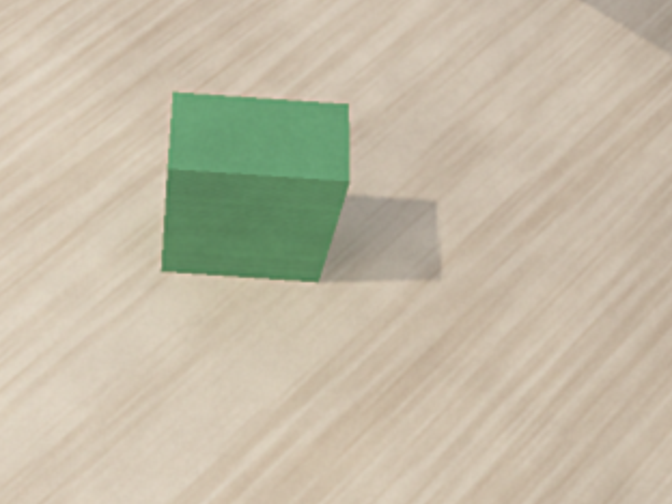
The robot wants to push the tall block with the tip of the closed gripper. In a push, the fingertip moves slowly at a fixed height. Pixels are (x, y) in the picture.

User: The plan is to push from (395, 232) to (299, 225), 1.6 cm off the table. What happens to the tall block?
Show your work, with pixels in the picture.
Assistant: In the picture, it goes mostly left.
The center of mass is at (249, 192). Projected to the push's height, it's at (244, 221).
The push's line passes through the center of mass.
Pushing left, through the center of mass, slides it with almost no turn.
Answer: It slides along with almost no turn.
